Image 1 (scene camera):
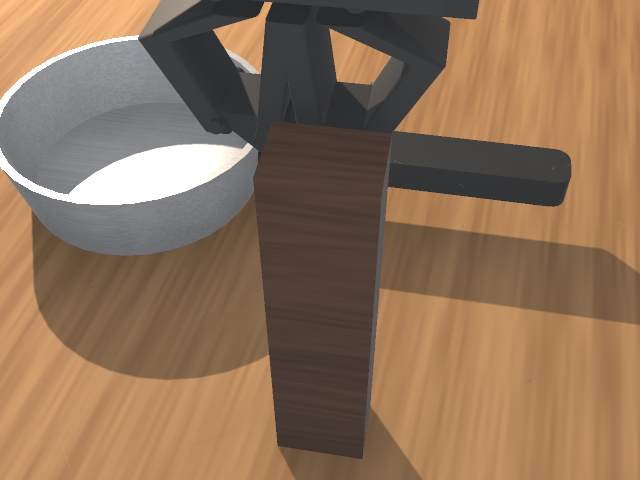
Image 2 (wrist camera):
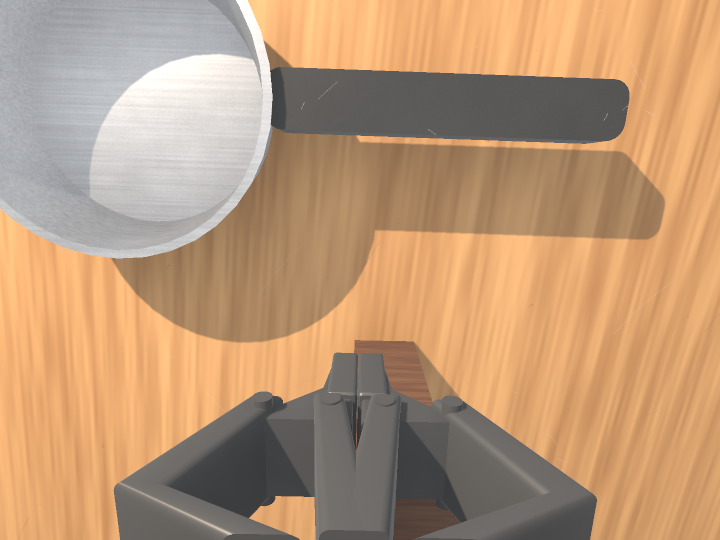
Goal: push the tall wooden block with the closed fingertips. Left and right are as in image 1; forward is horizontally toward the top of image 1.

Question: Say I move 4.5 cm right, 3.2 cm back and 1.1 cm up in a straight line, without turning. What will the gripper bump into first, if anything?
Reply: The tall wooden block
